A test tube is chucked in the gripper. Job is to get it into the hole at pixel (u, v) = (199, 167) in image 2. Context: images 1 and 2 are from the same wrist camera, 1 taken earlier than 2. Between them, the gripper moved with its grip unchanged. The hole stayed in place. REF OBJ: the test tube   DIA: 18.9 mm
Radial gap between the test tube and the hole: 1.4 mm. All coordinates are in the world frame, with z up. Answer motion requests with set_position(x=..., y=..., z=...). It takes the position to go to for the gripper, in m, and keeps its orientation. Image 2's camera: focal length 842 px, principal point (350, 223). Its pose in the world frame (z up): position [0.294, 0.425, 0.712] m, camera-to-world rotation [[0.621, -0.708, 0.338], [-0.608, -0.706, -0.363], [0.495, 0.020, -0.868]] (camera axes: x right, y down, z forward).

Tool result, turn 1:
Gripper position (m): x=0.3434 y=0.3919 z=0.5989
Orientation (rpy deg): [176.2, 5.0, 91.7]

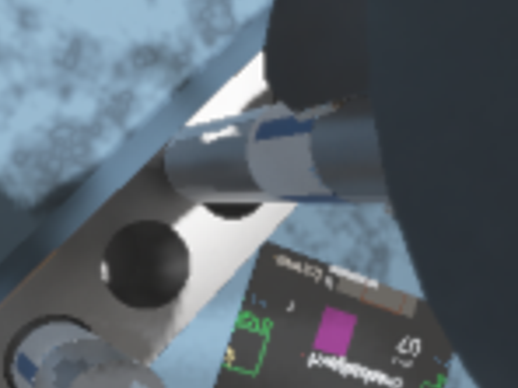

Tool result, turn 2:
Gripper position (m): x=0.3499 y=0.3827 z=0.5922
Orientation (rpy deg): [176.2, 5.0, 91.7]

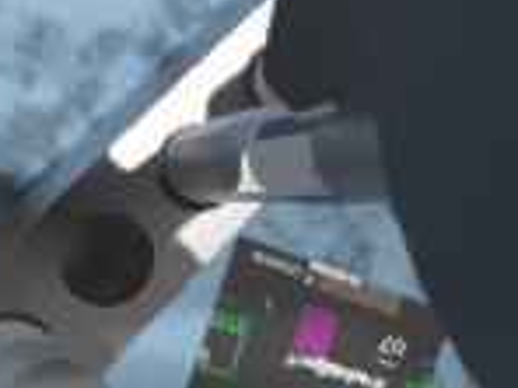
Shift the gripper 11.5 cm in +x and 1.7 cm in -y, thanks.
set_position(x=0.4649, y=0.3657, z=0.5922)

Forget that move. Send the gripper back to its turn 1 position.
set_position(x=0.3434, y=0.3919, z=0.5989)

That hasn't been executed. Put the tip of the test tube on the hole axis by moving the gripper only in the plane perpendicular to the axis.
set_position(x=0.3487, y=0.3822, z=0.5922)

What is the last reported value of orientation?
[176.2, 5.0, 91.7]
